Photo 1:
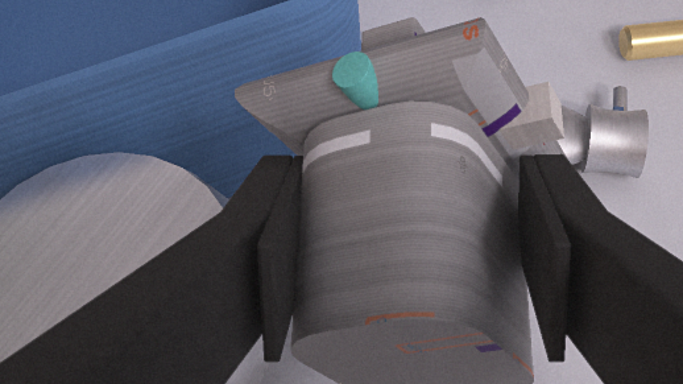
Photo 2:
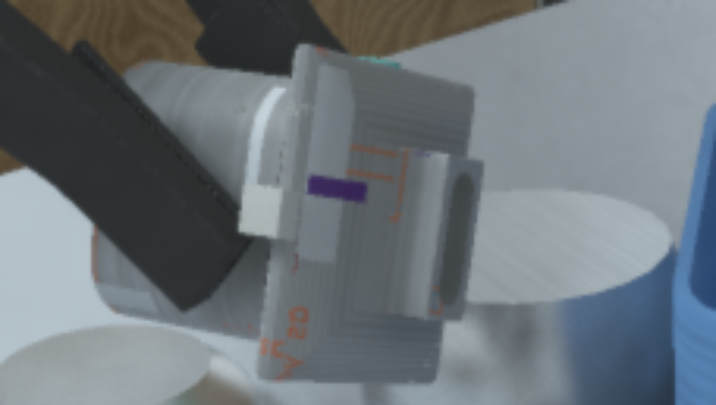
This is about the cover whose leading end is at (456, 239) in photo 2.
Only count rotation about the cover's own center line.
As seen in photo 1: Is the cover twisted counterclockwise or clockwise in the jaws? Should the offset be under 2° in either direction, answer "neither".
Counterclockwise

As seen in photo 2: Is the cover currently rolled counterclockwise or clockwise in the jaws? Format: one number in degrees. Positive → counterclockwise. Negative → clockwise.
-23.8

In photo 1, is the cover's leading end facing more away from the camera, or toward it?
Away

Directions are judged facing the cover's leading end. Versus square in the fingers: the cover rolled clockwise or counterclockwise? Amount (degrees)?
23.8° clockwise
